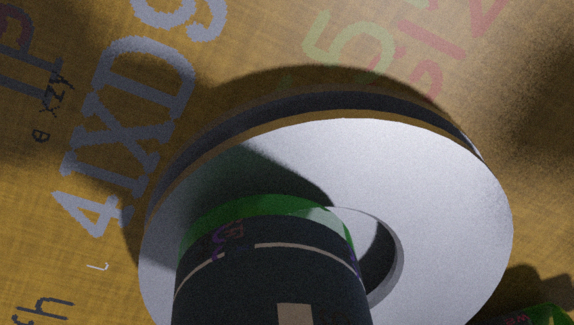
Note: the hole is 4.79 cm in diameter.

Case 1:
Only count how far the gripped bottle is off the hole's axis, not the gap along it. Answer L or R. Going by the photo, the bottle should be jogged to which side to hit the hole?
R
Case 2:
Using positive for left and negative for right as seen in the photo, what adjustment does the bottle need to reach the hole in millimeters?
-13.8 mm
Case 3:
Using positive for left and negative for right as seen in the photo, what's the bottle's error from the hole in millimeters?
+13.8 mm
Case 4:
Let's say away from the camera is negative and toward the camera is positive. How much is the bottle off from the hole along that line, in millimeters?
+15.5 mm
